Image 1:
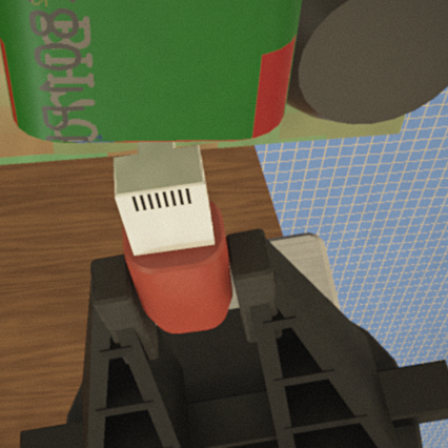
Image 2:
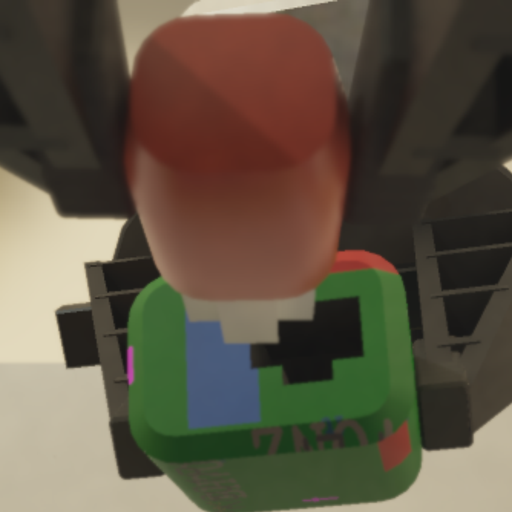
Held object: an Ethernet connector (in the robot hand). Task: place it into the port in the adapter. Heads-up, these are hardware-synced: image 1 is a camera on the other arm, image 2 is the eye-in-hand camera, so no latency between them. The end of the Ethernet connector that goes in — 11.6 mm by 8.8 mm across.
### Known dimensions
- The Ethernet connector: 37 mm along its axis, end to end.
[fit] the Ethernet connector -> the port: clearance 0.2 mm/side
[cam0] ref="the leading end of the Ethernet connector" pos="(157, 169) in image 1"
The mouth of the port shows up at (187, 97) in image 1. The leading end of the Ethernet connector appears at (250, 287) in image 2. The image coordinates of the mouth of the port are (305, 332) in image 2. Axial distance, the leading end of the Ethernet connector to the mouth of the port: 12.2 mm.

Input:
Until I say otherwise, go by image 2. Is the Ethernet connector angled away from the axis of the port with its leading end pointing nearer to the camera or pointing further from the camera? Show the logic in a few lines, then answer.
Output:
Leading end at (250, 287)
30 mm back along its center line: (237, 145)
If it were straight, that would be at (170, 101)
The difference has a component of 61.6 px nearer to the camera
At about 12.28 px/mm, that's 61.6 / 12.28 = 5.0 mm
Its back end leans asin(5.0 / 30) = 10° that way, so its leading end points further from the camera
So: Further
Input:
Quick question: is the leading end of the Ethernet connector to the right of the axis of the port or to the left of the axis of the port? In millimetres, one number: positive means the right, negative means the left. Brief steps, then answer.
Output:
Leading end at (250, 287), port at (305, 332)
Gap along the axis ≈ 12.2 mm
Pushed straight in, it lands at (271, 337)
Its miss has a component of 32.6 px to the left
Scale that way ≈ 9.53 px/mm
Offset = 32.6 / 9.53 = 3.4 mm
So: -3.4
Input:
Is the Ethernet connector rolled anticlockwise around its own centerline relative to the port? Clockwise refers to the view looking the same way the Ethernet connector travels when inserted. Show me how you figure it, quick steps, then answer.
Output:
Across its leading end, its midline runs from (189, 289) to (311, 286)
Matched to the port, that would run from (189, 291) to (311, 283)
So it's rolled about 3° clockwise
So: No
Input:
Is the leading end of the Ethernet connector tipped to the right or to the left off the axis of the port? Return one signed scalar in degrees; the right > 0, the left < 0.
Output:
-6
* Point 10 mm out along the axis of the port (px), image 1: (185, 157)
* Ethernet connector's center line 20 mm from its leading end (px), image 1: (177, 249)
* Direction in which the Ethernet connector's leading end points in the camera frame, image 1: [-0.15, -0.63, -0.77]
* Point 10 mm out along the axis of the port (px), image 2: (290, 291)
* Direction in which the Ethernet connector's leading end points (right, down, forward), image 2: [0.03, 0.18, 0.98]
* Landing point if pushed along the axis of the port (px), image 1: (157, 97)
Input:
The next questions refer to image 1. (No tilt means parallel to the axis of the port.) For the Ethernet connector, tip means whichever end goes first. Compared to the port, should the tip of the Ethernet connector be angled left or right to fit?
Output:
Right.
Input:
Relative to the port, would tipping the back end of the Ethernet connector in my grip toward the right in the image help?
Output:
No
